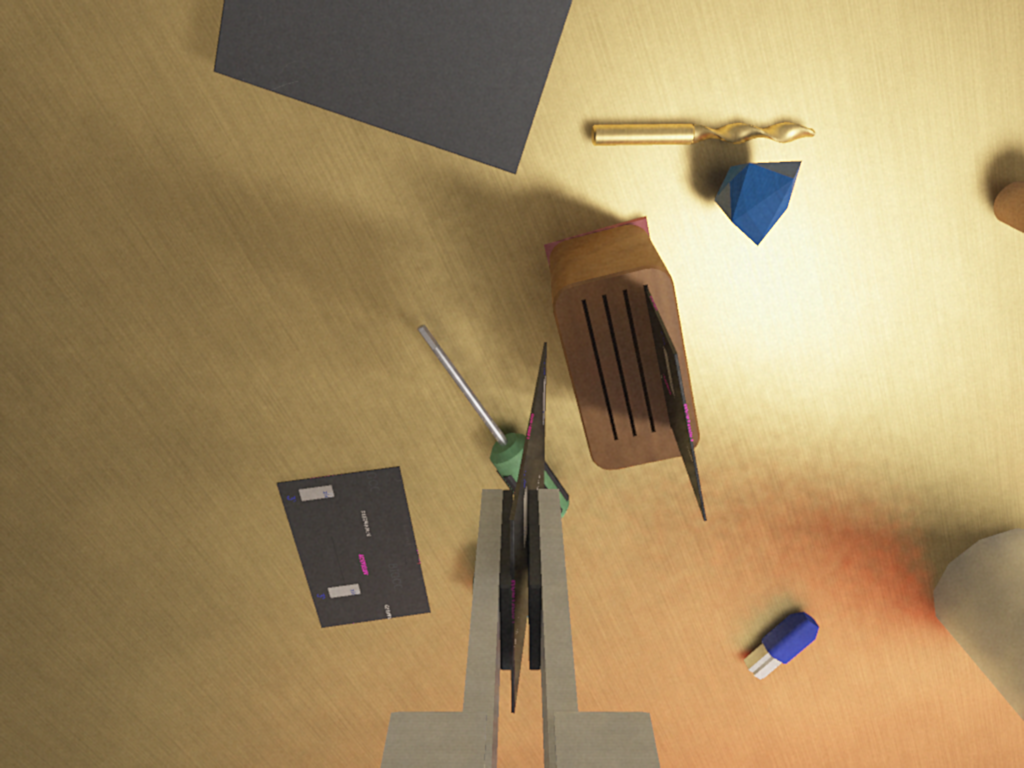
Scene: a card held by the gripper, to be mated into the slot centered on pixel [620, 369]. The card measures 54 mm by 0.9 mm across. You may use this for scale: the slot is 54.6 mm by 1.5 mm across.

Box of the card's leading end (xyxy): [541, 345, 547, 485]
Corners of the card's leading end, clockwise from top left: (544, 345), (547, 346), (544, 485), (541, 485)
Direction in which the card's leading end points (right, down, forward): [0.11, -0.44, 0.89]
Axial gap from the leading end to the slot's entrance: 18.3 mm
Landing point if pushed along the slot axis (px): (543, 392)
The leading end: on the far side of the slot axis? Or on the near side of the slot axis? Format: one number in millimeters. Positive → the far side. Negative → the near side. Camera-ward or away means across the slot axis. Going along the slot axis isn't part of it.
5.0
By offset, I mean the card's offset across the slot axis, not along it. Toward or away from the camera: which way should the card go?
Toward the camera
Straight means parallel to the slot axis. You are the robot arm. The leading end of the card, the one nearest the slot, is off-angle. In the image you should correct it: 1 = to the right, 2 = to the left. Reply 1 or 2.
2
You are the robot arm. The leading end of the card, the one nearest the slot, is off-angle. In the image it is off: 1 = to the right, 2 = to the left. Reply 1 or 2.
1
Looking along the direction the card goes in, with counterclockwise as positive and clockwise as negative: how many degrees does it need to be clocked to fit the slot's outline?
14.8°
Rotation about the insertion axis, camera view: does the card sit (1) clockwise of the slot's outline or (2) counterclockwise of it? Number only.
1
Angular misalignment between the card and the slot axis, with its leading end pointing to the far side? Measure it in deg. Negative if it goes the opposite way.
1.3
